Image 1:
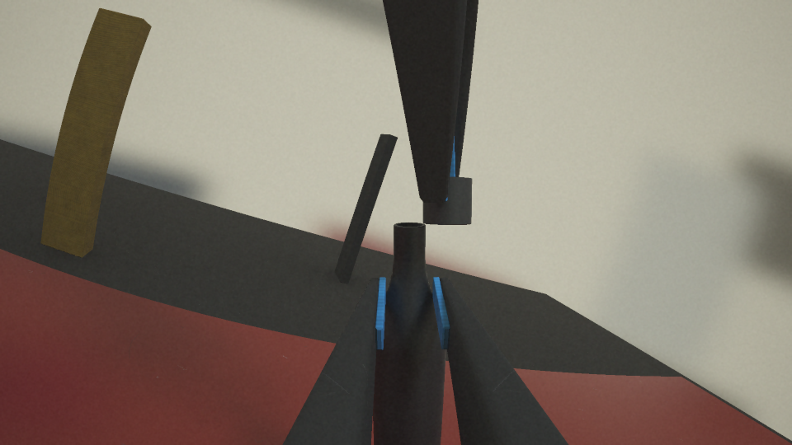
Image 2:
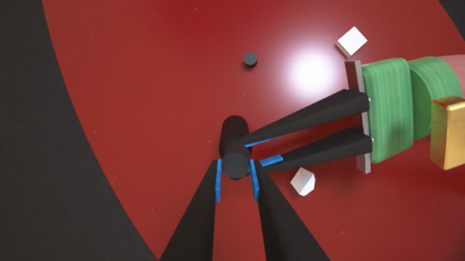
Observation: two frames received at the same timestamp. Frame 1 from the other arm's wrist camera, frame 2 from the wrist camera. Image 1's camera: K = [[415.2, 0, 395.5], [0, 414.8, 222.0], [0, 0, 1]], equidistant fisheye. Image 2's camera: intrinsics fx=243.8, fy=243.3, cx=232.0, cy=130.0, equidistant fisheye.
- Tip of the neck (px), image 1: [409, 224]
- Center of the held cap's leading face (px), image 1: [447, 223]
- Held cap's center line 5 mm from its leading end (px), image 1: [447, 208]
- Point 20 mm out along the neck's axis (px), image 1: [409, 165]
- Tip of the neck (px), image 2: [235, 173]
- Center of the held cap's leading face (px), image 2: [237, 155]
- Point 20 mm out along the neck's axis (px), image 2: [236, 188]
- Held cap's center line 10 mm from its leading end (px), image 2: [235, 162]
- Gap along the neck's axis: 0.9 mm
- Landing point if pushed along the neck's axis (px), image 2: [237, 154]
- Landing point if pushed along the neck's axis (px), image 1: [447, 226]

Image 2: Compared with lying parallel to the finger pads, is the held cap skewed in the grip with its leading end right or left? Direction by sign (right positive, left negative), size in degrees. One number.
7

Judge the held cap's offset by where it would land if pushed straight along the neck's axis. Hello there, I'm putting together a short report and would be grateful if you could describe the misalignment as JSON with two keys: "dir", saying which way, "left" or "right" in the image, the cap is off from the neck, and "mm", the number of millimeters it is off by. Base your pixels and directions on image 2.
{"dir": "right", "mm": 1.2}

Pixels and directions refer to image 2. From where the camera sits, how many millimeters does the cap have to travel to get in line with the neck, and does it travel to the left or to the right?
1.2 mm, to the left

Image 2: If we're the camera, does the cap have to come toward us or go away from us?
away from us

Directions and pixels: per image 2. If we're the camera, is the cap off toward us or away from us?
toward us
